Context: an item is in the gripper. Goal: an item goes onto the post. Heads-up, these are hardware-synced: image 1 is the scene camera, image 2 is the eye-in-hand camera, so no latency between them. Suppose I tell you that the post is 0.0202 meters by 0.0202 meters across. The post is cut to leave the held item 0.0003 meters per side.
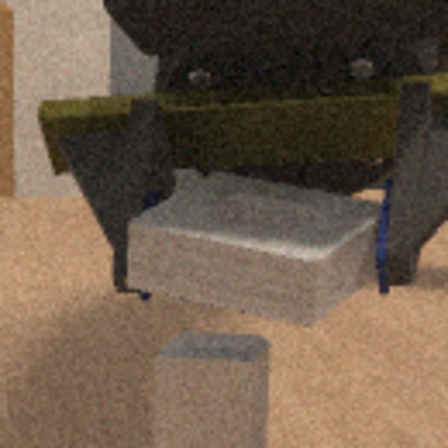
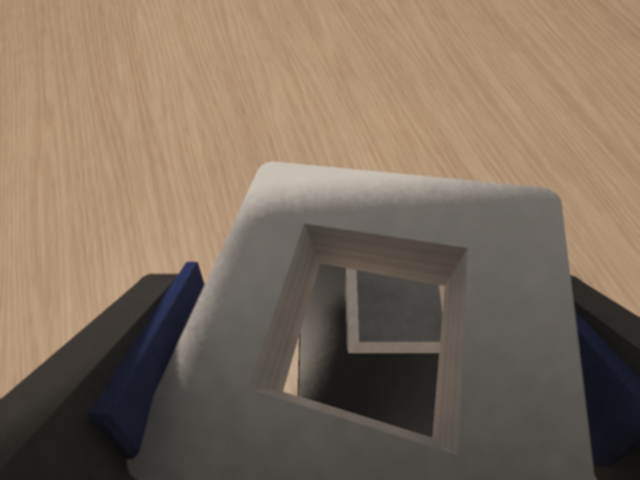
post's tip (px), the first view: (214, 340)
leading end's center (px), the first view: (257, 277)
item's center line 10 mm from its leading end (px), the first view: (262, 230)
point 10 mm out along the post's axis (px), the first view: (215, 291)
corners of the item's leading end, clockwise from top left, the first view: (122, 286), (211, 231), (389, 268), (309, 328)
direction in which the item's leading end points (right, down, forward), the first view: [-0.01, 0.86, 0.51]
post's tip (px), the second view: (398, 298)
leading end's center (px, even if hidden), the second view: (367, 336)
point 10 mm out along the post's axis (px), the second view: (409, 290)
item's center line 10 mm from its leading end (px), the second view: (365, 321)
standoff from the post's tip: 12.1 mm
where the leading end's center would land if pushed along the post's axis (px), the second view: (362, 337)
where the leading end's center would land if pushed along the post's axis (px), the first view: (255, 335)
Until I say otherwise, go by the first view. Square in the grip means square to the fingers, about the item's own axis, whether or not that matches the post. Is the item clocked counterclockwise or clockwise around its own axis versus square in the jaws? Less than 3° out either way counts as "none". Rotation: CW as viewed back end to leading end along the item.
clockwise
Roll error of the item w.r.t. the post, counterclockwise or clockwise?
clockwise
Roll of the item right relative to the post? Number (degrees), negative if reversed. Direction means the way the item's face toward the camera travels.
-14
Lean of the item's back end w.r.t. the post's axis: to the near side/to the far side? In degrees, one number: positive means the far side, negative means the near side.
-10
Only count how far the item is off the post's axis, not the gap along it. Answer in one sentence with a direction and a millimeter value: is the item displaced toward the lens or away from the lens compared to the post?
It is displaced 5.8 mm away from the lens.
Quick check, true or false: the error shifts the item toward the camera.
False
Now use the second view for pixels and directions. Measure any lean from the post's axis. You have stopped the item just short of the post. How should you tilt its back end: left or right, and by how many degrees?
Right, 5°
